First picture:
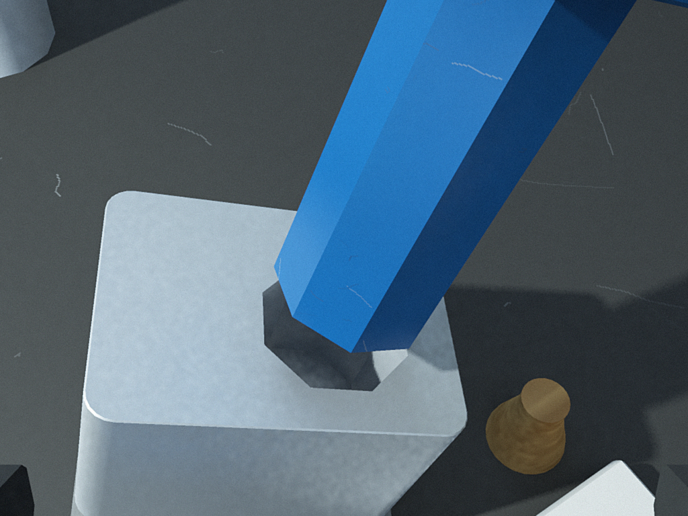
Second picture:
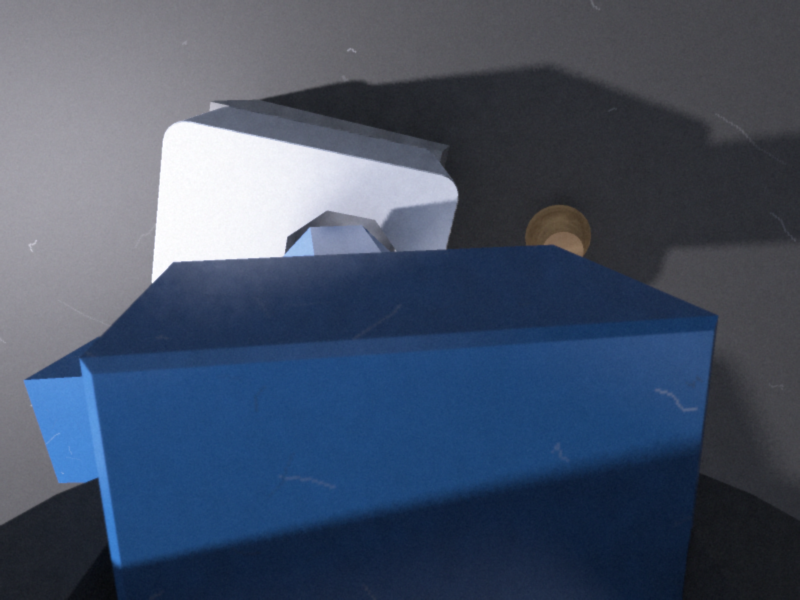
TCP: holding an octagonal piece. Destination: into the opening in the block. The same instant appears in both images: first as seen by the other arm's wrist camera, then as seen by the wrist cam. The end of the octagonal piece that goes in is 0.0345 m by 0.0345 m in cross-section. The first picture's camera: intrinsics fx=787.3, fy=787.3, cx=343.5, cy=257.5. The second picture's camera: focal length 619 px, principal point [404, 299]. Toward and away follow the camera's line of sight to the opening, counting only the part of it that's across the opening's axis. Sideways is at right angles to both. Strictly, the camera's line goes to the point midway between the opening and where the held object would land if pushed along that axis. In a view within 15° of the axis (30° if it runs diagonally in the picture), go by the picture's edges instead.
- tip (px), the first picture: [353, 289]
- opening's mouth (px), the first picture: [335, 324]
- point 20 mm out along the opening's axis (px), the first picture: [360, 275]
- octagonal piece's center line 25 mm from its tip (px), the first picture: [396, 208]
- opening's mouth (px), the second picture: [340, 270]
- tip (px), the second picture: [338, 286]
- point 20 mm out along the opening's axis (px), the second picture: [338, 292]
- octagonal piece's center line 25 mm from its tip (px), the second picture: [345, 310]
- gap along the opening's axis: 0.0147 m
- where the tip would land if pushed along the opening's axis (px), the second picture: [340, 270]
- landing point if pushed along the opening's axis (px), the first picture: [335, 324]
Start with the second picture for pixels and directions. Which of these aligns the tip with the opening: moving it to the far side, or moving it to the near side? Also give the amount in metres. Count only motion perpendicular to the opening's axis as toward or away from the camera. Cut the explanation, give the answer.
near side, 0.0001 m
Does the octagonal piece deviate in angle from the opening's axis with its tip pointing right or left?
left
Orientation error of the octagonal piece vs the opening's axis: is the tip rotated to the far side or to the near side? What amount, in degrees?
far side, 7°
